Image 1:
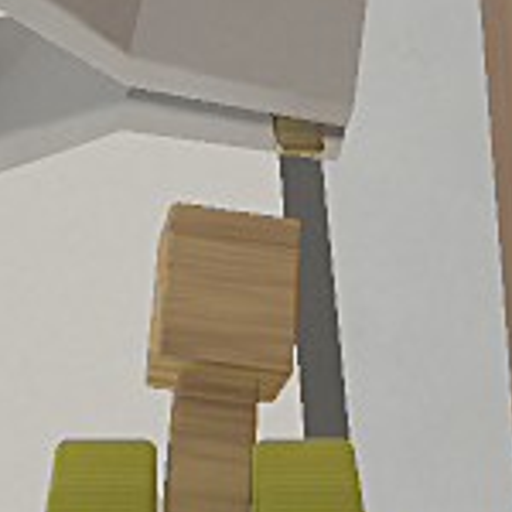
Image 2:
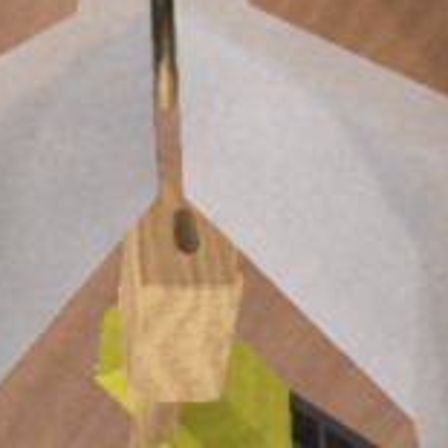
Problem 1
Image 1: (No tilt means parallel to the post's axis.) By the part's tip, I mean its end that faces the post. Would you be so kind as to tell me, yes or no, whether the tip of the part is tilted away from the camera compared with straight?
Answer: No
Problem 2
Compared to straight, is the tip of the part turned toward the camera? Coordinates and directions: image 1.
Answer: Yes
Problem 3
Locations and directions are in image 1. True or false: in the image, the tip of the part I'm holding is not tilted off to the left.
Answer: True
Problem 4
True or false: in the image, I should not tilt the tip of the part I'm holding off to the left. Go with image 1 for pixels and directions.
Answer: False
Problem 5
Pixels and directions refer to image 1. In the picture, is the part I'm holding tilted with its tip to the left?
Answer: No
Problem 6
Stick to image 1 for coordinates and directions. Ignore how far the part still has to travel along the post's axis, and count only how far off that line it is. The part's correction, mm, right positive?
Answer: 9 mm
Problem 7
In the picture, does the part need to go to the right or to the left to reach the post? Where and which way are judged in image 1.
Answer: It needs to go to the right.
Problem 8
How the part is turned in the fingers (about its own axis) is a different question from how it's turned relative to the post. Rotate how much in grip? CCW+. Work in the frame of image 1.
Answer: +9.7°
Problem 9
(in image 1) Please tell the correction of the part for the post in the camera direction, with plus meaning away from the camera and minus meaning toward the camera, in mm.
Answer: +3 mm
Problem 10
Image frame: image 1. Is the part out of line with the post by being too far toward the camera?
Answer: Yes
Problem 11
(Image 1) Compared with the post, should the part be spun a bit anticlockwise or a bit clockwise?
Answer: anticlockwise
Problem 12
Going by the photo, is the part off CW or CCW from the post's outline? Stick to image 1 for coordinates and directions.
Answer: It's off 4.0° CW.
